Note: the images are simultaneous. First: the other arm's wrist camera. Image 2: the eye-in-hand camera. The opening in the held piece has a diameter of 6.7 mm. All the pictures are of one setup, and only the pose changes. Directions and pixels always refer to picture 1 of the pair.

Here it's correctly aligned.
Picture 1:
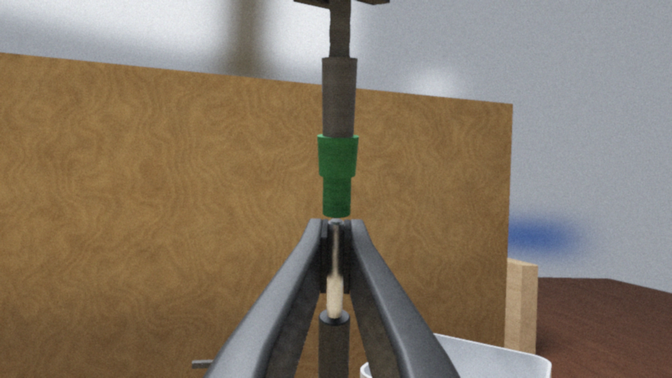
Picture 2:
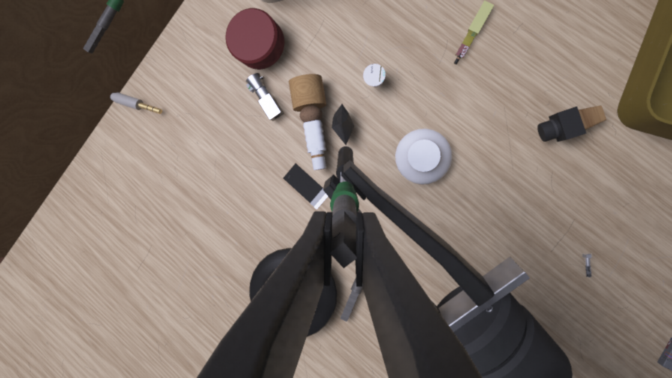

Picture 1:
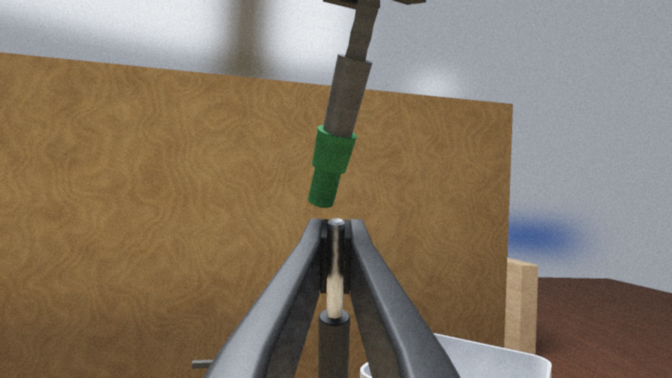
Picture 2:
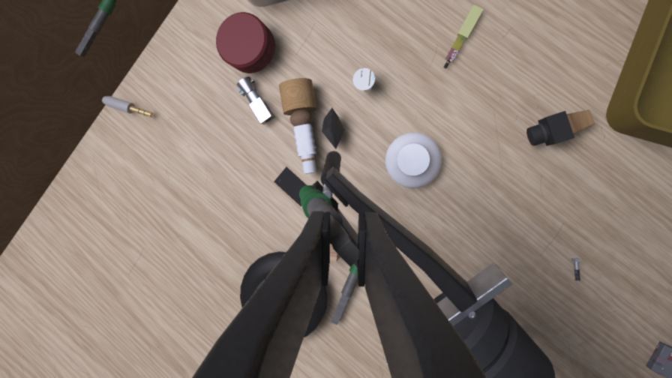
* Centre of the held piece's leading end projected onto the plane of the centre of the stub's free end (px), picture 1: (320, 212)

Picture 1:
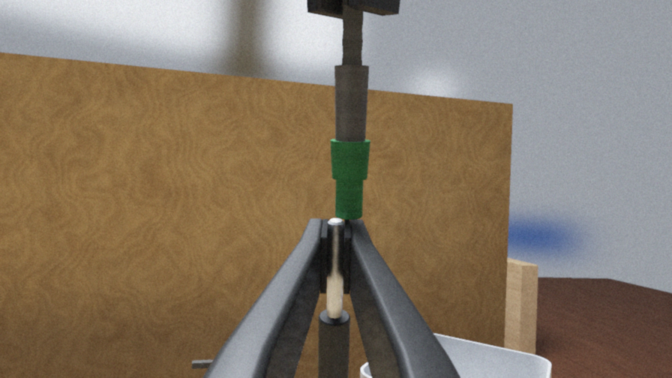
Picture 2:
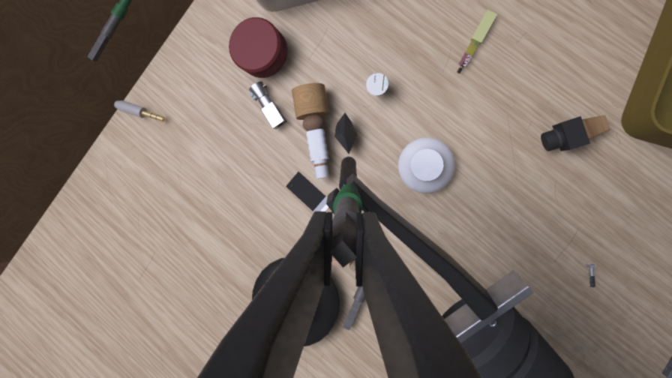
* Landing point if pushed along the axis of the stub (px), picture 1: (348, 216)
